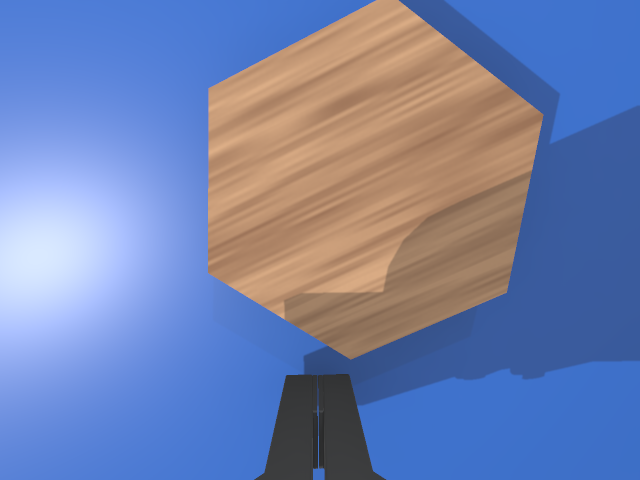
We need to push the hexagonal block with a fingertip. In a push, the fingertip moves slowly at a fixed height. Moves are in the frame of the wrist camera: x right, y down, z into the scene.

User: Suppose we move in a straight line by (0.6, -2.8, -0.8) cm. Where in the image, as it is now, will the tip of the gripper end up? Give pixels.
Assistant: (341, 296)

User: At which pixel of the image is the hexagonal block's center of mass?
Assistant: (364, 192)

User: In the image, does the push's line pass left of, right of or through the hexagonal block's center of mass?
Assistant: Through it

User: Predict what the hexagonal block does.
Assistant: It slides along with almost no turn.
